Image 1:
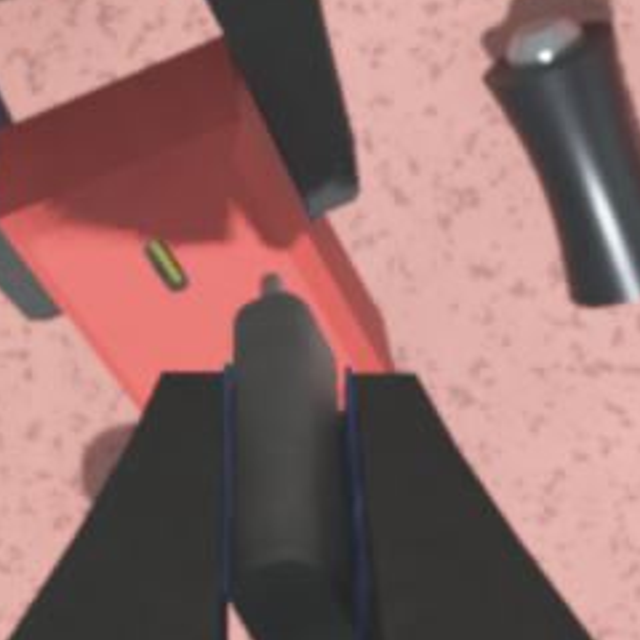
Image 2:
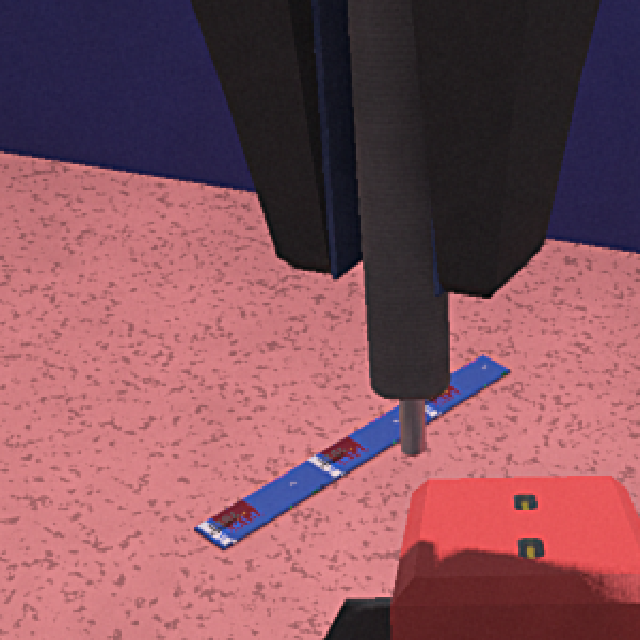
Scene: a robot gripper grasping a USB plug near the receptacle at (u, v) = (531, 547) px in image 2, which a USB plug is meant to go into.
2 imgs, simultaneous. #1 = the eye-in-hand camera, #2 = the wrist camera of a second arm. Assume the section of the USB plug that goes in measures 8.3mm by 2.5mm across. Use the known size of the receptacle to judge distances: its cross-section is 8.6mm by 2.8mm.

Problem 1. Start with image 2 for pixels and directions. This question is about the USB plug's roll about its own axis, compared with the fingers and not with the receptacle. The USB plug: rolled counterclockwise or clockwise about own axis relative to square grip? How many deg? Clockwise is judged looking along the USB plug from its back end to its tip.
Counterclockwise, 25.1 deg

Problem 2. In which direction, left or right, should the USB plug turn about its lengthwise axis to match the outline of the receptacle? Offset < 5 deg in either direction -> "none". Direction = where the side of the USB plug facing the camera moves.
none

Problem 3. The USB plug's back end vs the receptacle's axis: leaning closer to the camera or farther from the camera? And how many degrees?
Closer, 16.6 deg

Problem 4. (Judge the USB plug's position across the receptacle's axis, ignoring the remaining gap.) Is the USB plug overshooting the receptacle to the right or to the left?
left

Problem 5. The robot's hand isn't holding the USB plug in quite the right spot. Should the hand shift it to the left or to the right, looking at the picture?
It should shift it to the right.

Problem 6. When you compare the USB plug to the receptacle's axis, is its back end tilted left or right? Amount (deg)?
Right, 0.1 deg

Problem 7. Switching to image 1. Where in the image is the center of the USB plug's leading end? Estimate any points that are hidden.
[283, 304]

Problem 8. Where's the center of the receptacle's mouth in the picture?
[166, 266]

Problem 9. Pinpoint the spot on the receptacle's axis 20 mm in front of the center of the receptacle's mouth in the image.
[185, 410]

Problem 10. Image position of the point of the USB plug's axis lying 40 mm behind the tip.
[291, 557]

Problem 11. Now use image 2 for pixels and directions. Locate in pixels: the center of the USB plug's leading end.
[413, 438]

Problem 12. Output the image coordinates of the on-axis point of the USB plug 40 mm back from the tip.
[396, 26]

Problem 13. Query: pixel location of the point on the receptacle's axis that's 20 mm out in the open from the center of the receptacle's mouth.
[530, 356]

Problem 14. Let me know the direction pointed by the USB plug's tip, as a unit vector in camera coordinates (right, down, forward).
[0.03, 0.81, 0.59]

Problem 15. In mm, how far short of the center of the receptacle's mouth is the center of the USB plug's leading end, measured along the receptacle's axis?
12.0 mm

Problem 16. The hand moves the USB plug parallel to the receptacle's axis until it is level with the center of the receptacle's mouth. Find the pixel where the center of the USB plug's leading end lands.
[417, 551]

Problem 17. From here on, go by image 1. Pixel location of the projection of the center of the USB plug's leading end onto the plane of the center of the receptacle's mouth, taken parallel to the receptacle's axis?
[268, 220]
